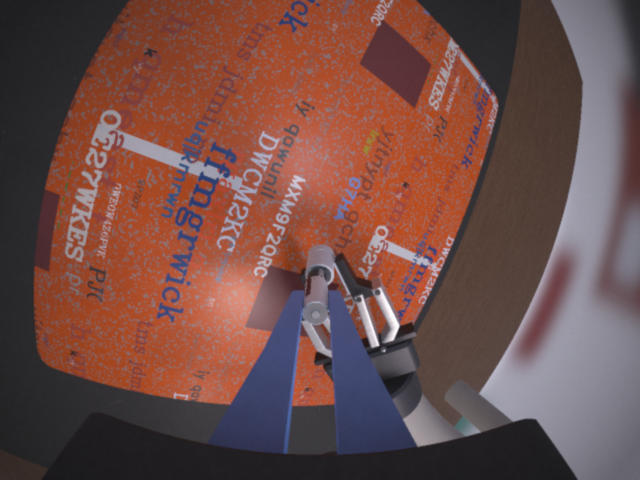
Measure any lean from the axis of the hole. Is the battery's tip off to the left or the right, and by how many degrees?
The left, 2°
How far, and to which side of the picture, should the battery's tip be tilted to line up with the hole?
2° to the right
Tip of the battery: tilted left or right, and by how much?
Left by 2°
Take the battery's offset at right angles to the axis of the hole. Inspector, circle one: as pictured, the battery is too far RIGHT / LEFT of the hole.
Left
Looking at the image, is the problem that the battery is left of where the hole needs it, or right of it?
It's left of it.
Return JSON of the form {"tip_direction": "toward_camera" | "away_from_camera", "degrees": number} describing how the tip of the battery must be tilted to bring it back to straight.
{"tip_direction": "toward_camera", "degrees": 16}
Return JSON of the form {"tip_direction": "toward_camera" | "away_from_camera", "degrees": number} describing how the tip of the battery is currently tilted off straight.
{"tip_direction": "away_from_camera", "degrees": 16}
